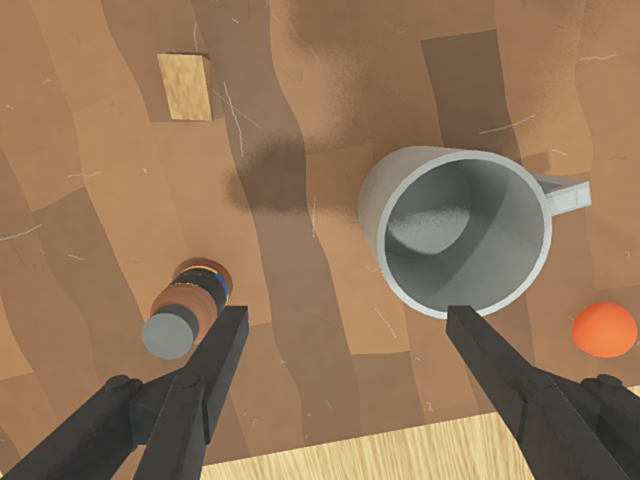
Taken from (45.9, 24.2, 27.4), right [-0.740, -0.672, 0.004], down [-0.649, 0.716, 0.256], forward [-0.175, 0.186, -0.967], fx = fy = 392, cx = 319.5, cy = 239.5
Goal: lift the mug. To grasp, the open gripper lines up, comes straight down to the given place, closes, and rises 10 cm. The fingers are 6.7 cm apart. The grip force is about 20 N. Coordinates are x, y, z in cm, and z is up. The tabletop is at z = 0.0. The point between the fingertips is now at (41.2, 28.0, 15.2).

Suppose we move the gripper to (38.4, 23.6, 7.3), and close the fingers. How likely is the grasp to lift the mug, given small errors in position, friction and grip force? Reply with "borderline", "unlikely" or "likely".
borderline

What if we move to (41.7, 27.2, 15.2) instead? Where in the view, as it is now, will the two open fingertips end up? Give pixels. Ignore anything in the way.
(250, 295) and (452, 295)

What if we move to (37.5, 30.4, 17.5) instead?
(276, 477) and (492, 476)

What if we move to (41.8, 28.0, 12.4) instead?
(249, 279) and (414, 279)

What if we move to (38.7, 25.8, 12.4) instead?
(340, 288) and (504, 288)
